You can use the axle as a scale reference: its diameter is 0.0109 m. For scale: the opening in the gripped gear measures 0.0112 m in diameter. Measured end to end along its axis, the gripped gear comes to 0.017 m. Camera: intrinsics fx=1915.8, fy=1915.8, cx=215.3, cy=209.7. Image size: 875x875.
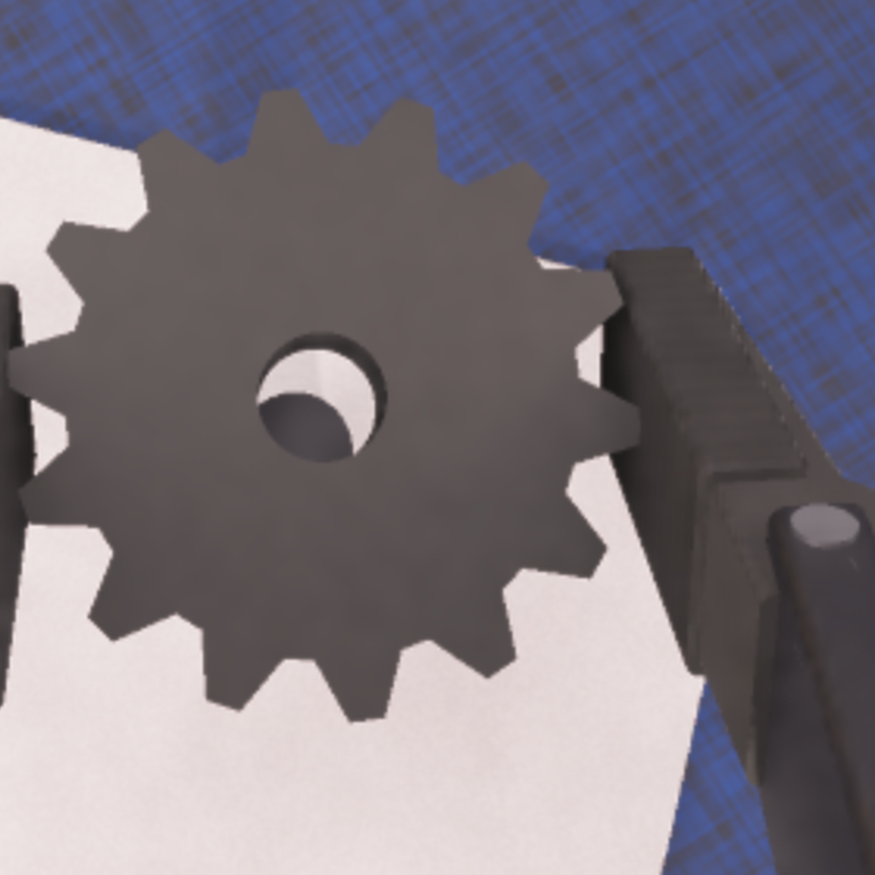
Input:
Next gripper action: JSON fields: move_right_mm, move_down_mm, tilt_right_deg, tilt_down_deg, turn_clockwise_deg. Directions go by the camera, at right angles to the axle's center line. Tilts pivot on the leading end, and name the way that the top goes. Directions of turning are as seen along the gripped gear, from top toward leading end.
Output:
{"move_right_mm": -2.0, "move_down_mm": 3.8, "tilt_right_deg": 0, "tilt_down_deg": 0, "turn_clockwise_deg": 0}
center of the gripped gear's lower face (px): (316, 408)
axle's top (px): (295, 449)
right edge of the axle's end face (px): (352, 449)
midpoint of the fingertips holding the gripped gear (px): (313, 358)
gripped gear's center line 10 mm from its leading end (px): (319, 401)
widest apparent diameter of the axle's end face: 116 px
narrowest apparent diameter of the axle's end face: 114 px
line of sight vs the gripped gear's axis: 4 degrees
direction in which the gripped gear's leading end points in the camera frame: [0.02, 0.16, 0.99]
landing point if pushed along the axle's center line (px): (316, 408)
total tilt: 0 degrees
